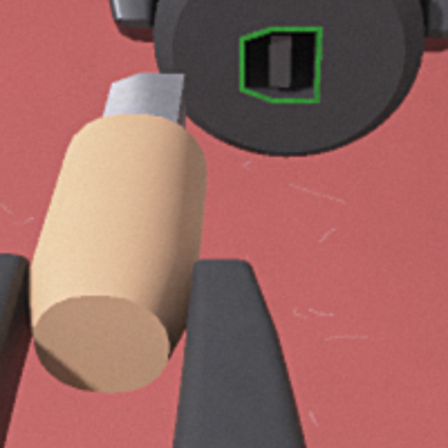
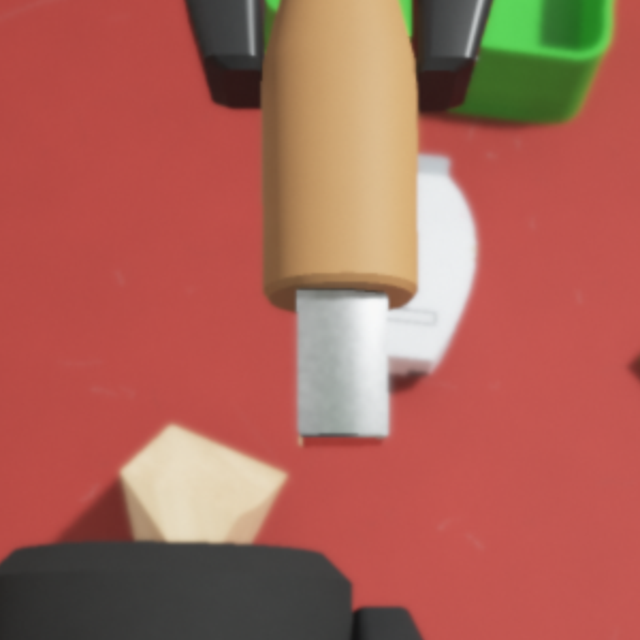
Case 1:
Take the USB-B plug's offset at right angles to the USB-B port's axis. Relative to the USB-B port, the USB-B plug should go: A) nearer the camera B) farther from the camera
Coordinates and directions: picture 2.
B
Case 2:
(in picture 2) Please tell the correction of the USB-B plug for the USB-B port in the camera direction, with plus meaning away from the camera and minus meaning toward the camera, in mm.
+1.0 mm
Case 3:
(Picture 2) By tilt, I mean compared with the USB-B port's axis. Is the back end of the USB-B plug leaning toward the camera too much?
Yes
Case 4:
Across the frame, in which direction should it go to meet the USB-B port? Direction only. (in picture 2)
left
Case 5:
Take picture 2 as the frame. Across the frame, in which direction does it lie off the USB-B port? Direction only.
right
